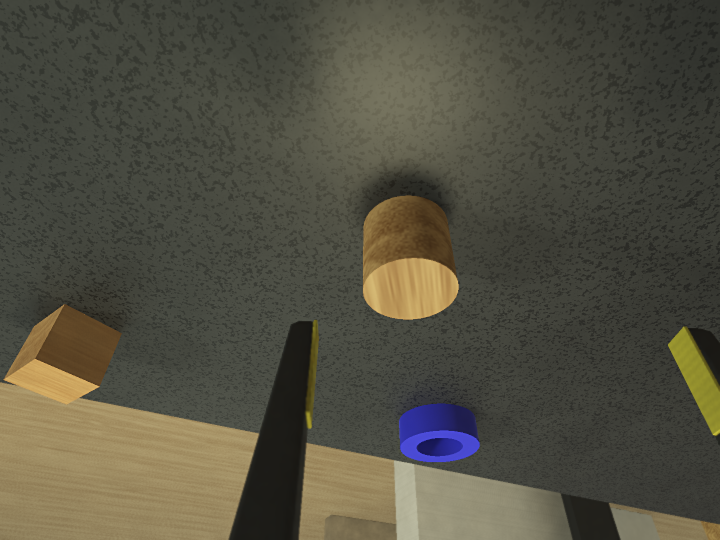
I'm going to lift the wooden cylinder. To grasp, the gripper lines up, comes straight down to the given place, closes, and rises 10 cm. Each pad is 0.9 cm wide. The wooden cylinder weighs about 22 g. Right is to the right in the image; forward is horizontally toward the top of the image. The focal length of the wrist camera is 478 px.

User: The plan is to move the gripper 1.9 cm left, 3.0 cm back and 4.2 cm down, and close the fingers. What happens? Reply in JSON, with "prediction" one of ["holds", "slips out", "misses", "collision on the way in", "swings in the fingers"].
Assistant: {"prediction": "holds"}

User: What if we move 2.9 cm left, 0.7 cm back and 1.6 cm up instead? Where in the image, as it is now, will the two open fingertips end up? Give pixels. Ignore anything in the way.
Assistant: (208, 391) and (581, 398)

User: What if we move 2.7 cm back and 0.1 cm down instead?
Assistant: (323, 375) and (633, 381)
